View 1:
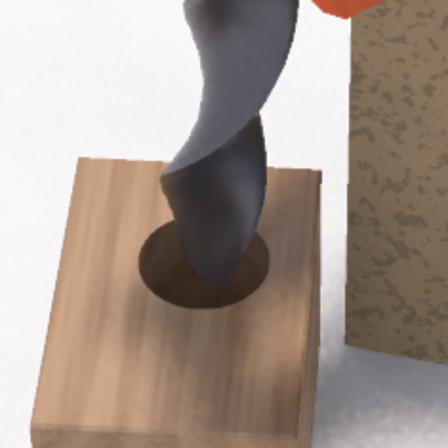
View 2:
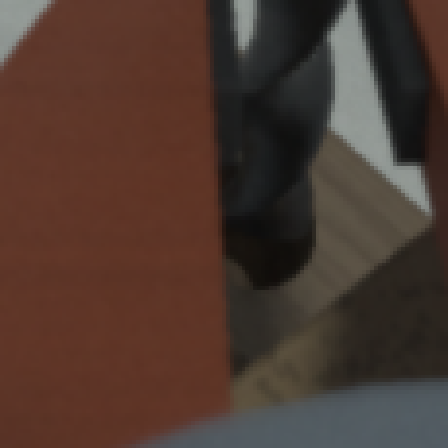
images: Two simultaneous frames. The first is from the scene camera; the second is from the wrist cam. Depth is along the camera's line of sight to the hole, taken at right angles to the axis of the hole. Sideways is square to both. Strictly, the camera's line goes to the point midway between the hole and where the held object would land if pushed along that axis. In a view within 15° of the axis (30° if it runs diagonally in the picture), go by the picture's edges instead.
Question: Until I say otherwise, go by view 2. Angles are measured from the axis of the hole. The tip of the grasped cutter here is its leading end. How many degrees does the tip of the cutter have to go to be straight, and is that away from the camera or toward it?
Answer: 6.0°, toward the camera
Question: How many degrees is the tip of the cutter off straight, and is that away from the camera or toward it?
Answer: 6.0°, away from the camera
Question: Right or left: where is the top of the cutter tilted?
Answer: left
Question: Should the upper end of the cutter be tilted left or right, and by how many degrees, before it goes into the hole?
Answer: Right, 8.8 degrees
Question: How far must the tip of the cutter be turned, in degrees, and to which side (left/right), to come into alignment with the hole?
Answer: 8.8 degrees, left
